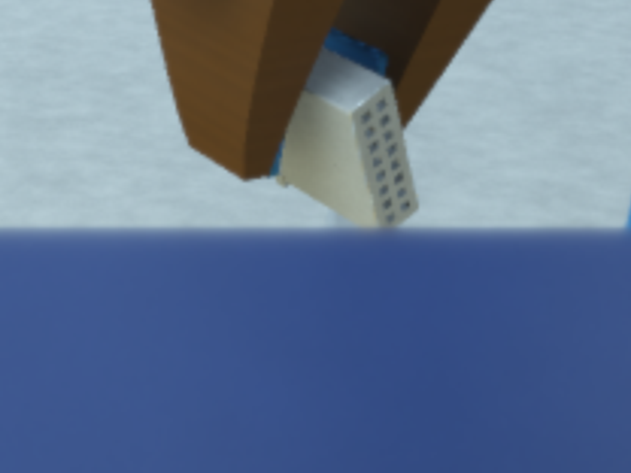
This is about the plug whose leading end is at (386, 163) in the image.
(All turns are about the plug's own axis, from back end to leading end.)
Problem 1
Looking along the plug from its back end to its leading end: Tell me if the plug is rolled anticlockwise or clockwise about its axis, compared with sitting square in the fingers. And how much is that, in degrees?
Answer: Clockwise, 28.2°
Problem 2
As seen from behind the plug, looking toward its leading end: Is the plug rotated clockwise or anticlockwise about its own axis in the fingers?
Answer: Clockwise
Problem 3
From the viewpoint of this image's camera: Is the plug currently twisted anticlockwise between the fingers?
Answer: Yes
